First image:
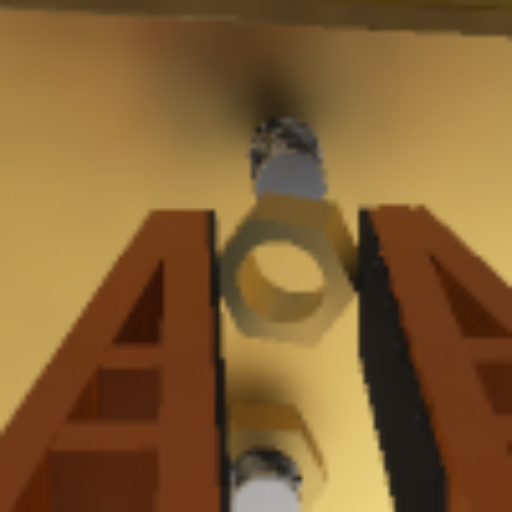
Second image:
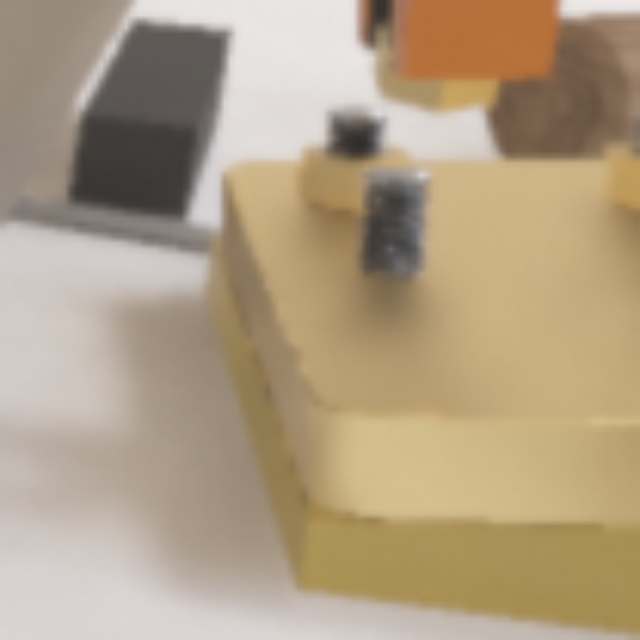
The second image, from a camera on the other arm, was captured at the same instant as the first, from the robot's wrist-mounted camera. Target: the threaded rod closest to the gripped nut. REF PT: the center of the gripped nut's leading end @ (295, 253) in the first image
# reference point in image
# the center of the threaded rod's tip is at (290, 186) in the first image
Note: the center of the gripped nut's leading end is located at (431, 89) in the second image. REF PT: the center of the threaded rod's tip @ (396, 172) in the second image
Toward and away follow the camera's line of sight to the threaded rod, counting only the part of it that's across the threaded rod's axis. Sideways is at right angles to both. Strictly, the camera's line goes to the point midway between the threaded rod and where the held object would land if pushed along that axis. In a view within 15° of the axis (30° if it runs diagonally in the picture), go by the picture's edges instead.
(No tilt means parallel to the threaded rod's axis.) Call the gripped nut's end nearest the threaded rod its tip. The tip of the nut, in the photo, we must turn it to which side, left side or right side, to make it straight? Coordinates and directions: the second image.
right
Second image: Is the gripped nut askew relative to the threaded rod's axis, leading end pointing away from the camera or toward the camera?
away
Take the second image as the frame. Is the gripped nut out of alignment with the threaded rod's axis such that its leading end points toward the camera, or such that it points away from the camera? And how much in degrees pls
away, 15°
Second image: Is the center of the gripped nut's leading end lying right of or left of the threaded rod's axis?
right
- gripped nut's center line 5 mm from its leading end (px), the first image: (281, 282)
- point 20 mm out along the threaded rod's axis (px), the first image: (308, 286)
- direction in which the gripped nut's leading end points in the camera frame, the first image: [0.26, -0.29, 0.92]
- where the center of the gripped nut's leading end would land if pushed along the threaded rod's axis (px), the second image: (427, 171)
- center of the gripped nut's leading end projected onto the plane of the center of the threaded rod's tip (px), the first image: (289, 217)
